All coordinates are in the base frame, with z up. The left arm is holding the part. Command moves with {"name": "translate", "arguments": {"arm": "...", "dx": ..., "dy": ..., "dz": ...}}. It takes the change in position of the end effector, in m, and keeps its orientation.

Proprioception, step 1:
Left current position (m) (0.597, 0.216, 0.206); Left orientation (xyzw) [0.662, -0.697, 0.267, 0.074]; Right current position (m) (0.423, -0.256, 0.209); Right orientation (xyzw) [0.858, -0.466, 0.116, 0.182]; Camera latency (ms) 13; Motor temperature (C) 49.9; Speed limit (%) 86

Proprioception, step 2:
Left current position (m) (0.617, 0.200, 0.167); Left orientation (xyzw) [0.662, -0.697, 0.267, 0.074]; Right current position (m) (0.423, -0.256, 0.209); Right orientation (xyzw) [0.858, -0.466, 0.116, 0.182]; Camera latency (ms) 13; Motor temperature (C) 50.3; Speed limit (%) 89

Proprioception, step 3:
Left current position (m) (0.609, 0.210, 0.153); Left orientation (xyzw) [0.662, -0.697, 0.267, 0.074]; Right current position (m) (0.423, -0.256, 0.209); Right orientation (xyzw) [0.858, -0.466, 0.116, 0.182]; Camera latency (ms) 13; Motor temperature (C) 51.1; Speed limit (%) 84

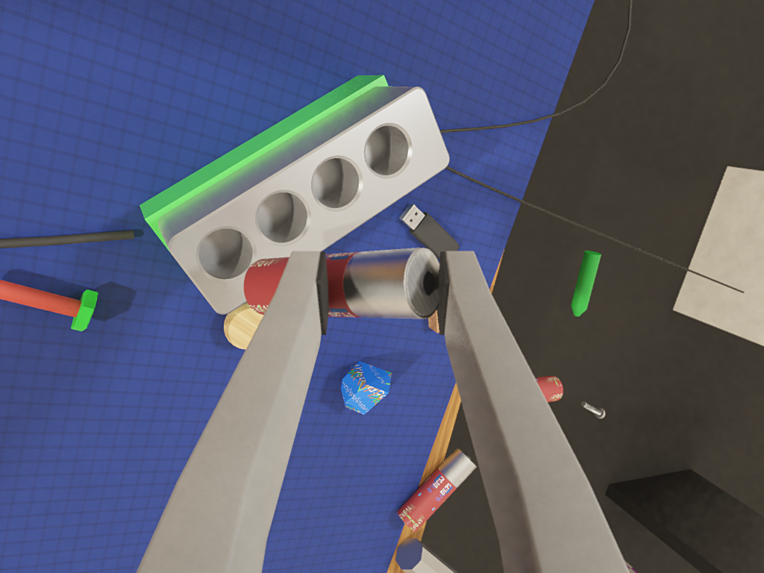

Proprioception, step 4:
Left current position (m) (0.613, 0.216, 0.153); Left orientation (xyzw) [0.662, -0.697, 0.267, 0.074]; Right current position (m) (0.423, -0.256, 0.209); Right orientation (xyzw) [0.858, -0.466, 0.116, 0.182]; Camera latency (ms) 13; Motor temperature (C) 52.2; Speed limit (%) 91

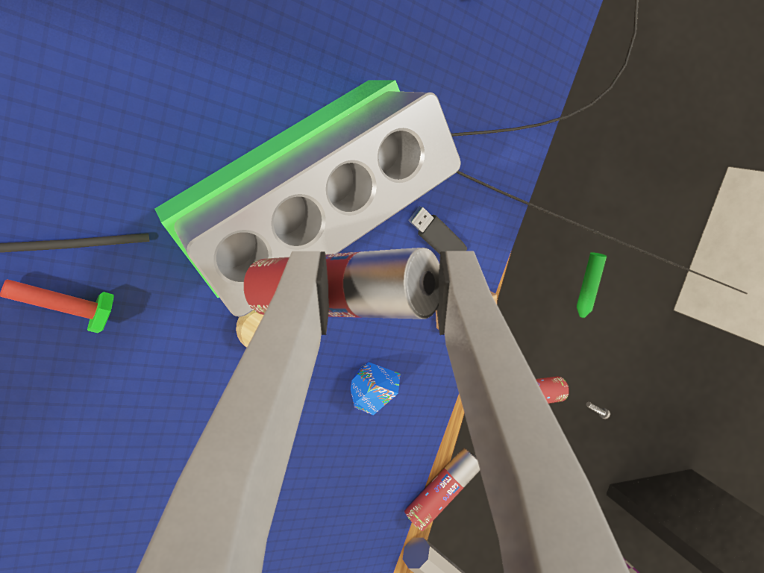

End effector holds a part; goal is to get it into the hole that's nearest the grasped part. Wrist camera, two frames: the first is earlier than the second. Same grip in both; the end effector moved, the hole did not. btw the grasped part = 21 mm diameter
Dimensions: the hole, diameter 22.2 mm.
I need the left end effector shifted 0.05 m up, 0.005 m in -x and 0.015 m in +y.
{"name": "translate", "arguments": {"arm": "left", "dx": -0.005, "dy": 0.015, "dz": 0.050}}
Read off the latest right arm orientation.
[0.858, -0.466, 0.116, 0.182]
